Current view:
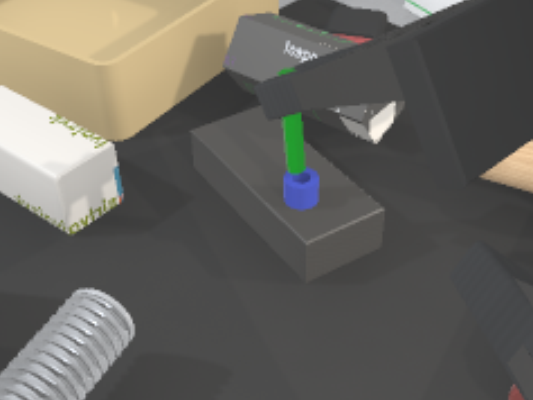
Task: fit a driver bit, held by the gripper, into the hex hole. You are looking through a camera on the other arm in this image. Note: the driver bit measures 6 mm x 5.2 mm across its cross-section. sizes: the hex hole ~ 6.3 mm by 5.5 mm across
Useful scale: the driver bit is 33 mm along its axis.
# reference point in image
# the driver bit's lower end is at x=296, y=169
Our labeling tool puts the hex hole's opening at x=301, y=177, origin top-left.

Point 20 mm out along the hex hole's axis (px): x=302, y=121
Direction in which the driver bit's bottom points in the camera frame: [0.08, 0.75, 0.66]
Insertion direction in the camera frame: [0.00, 0.72, 0.69]
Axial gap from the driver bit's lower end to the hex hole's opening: 1.2 mm
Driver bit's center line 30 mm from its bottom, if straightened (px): x=296, y=83
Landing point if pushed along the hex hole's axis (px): x=296, y=173
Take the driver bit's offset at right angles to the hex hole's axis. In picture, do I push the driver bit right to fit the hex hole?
Yes
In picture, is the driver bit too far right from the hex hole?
No
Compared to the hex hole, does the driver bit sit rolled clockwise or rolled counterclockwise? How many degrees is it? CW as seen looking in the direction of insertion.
Can't tell exactly from this view: somewhere between 1° clockwise and 42° counterclockwise. A closer look or another angle would help.
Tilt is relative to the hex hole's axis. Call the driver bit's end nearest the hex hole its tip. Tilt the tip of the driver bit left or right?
Left
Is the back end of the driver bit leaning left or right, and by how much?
Left, 4°
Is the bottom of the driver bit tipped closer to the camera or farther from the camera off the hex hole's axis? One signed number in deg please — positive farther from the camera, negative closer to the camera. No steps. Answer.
-3
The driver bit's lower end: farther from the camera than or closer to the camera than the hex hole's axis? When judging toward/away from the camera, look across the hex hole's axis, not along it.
Farther
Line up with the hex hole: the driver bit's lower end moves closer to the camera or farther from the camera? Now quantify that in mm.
Closer, 2.2 mm
